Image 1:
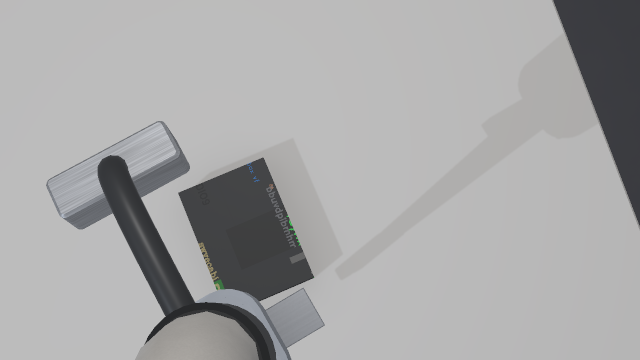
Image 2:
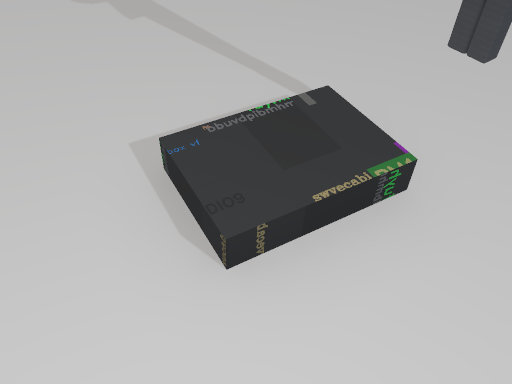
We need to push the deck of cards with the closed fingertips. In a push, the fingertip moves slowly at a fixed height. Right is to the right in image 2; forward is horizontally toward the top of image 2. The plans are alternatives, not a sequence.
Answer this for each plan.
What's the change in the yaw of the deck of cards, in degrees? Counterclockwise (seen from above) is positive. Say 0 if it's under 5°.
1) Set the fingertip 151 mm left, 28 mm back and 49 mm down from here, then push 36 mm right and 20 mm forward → -11
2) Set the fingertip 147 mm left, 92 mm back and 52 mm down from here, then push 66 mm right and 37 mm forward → 16
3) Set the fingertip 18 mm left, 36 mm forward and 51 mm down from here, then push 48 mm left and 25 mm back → 12
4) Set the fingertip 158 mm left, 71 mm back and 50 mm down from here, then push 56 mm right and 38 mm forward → 0
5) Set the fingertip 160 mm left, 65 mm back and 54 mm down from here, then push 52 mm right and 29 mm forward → 0
